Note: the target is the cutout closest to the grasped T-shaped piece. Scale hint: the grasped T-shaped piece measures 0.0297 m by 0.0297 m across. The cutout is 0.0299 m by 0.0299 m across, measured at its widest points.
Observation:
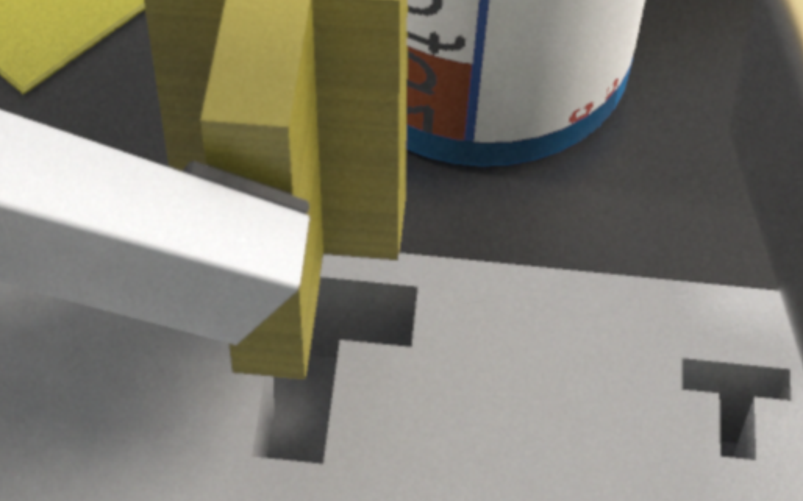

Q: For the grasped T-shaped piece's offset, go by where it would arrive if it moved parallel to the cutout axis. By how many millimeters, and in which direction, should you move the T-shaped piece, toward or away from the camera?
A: 4 mm toward the camera
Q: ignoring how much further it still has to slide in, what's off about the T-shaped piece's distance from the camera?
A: it's too far
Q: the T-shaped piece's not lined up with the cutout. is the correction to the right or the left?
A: to the right
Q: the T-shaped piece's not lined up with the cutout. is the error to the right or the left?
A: to the left
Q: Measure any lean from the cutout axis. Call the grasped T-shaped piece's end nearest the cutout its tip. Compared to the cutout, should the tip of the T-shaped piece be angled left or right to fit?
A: Left.
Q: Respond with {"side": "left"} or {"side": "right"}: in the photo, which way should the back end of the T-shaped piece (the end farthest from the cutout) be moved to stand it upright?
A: {"side": "right"}
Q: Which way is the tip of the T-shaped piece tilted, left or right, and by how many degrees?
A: Right, 2 degrees
